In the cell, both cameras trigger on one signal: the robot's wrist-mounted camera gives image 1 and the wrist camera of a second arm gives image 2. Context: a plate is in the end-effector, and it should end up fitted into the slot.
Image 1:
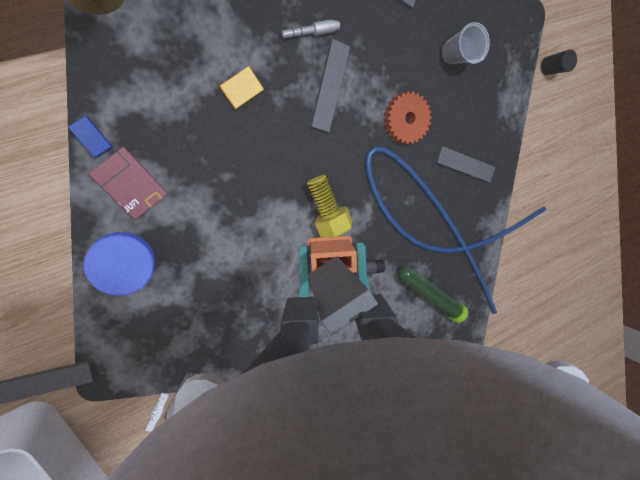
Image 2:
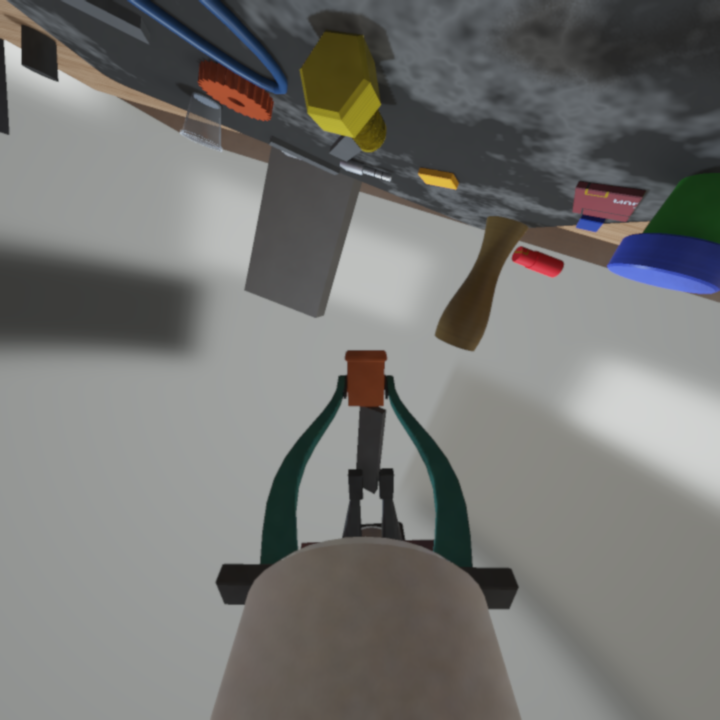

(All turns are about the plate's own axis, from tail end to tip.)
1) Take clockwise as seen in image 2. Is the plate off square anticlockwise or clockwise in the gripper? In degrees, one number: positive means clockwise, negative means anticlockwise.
+31
